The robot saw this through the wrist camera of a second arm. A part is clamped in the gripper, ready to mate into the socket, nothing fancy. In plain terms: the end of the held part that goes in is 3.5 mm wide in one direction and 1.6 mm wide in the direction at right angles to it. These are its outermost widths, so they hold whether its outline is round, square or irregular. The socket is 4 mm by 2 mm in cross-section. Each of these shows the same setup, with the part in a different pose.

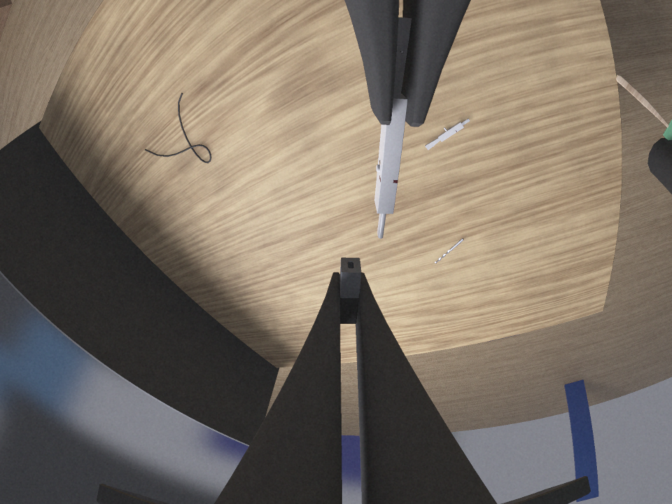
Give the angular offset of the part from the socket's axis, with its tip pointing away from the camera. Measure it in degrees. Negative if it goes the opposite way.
+7
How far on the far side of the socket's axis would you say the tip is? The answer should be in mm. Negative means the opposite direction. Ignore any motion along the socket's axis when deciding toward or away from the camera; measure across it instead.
-3.1
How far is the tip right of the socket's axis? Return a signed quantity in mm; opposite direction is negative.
+8.1
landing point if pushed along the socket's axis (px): (375, 272)
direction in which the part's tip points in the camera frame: [-0.02, 0.77, 0.64]

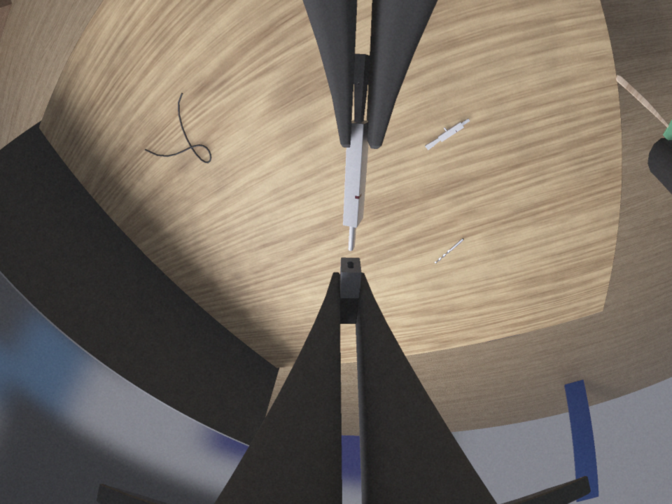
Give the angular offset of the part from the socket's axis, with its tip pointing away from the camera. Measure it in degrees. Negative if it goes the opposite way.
0
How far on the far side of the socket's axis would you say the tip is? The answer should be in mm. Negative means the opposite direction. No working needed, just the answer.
+2.5
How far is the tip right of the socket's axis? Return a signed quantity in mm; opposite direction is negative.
-0.1
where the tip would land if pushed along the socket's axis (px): (350, 260)
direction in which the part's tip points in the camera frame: [-0.03, 0.84, 0.55]

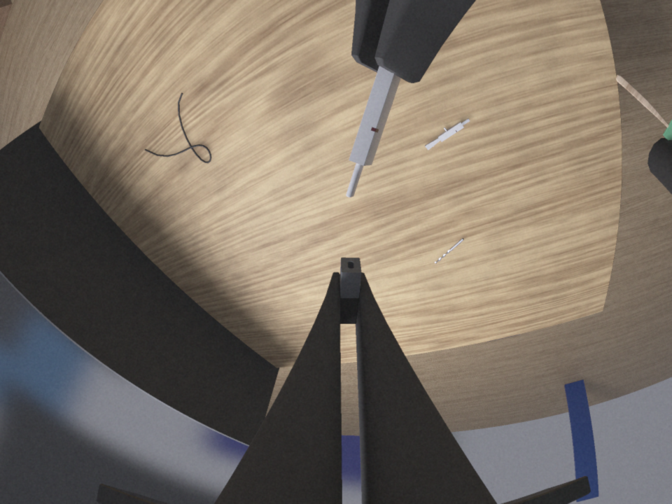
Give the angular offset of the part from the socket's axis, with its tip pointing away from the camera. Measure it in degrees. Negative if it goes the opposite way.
-8
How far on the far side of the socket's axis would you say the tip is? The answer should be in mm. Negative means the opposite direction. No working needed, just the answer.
-3.1
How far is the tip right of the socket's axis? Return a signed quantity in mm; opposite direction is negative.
-1.6
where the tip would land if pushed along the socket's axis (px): (345, 270)
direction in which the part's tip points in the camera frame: [-0.29, 0.87, 0.41]

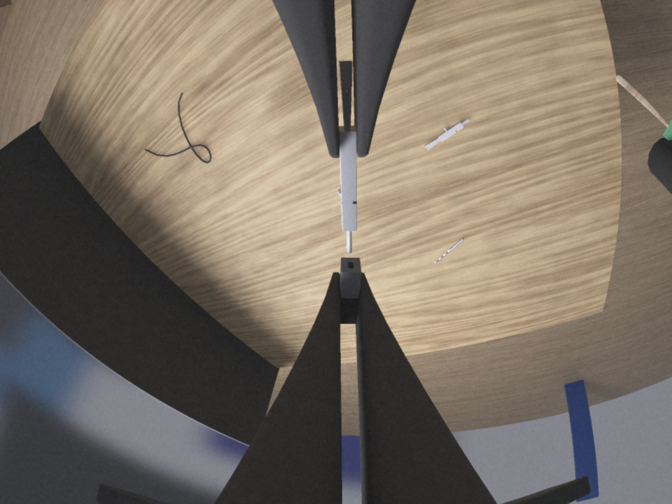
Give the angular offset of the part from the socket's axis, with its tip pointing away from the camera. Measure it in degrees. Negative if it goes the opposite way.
+4
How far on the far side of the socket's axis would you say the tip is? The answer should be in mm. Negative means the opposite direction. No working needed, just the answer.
+4.0
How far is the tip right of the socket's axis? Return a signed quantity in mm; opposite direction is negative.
-0.8
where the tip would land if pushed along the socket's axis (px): (349, 257)
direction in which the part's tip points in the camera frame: [0.03, 0.80, 0.59]

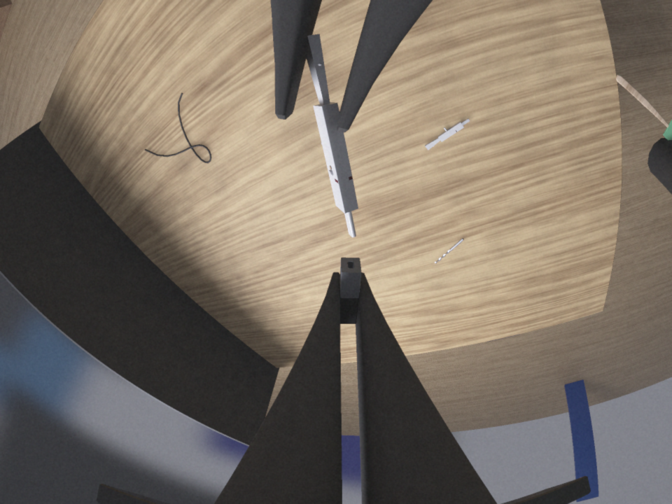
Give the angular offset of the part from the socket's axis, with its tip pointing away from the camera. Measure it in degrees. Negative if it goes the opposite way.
+2
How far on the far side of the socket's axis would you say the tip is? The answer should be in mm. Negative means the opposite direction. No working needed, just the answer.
+1.1
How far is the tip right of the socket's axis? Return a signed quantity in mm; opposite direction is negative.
-0.1
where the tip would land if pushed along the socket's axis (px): (350, 262)
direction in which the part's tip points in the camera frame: [0.19, 0.82, 0.55]

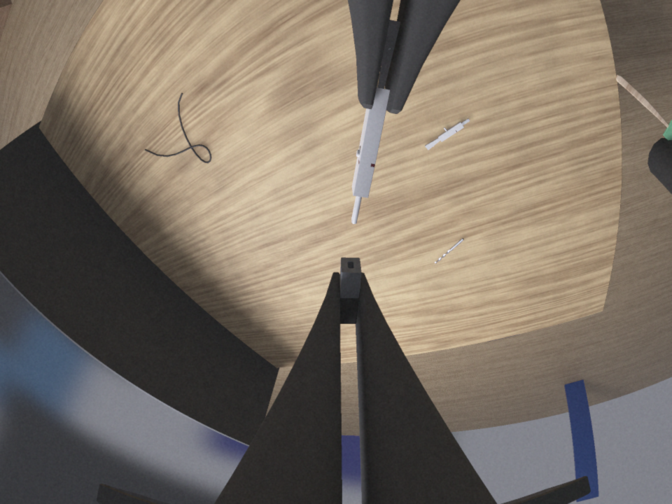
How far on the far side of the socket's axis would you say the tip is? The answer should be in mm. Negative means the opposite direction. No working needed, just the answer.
+2.1
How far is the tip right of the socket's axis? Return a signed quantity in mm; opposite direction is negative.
+0.1
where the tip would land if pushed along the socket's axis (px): (351, 261)
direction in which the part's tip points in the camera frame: [-0.15, 0.83, 0.54]

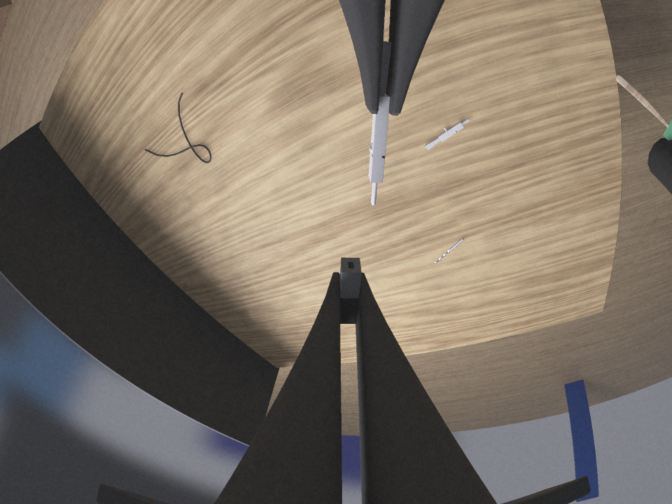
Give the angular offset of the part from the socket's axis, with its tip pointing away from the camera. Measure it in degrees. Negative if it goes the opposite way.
+1
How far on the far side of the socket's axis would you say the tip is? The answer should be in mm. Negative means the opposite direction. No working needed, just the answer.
+25.5
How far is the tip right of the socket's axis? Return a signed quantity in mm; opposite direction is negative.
+6.0
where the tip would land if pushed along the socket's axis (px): (370, 229)
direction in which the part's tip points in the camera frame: [-0.03, 0.83, 0.56]

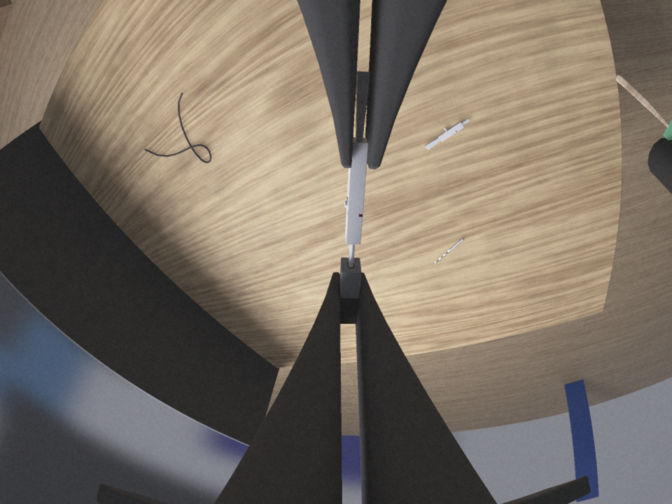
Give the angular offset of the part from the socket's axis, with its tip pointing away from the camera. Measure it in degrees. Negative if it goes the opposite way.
0
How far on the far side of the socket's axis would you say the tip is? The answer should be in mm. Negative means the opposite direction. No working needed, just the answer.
0.0
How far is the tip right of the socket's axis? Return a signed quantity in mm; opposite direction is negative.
0.0
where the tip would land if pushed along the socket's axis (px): (350, 264)
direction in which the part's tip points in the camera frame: [-0.04, 0.84, 0.54]
